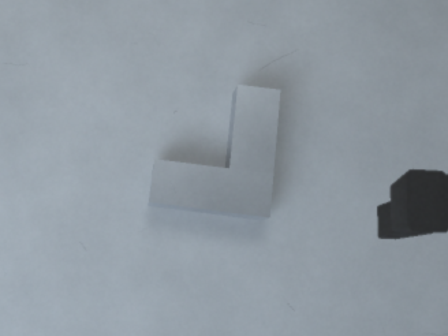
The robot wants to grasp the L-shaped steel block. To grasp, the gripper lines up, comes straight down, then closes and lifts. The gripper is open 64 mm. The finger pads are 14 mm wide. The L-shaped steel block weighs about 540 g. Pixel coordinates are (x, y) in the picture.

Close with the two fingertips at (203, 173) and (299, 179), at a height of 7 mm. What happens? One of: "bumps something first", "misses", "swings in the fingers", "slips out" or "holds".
bumps something first
